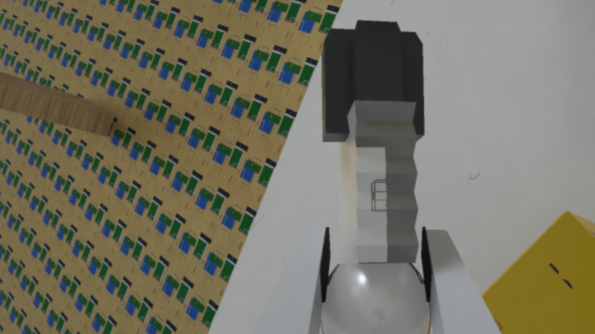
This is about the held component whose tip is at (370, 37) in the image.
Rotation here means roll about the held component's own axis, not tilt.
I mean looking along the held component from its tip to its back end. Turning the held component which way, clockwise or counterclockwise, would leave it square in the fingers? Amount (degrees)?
9° clockwise
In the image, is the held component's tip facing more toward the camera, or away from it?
away
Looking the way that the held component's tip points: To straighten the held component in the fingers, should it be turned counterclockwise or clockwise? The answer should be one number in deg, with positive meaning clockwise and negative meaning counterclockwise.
-9
